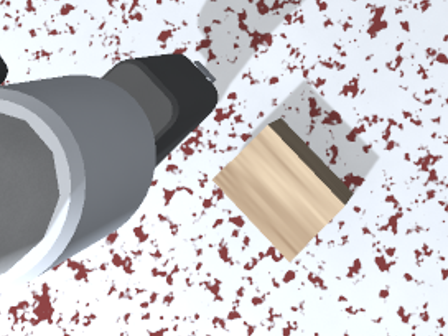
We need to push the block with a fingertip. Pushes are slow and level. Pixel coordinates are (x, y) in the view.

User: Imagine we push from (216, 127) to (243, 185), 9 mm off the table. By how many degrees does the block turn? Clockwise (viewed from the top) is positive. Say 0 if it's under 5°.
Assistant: -12
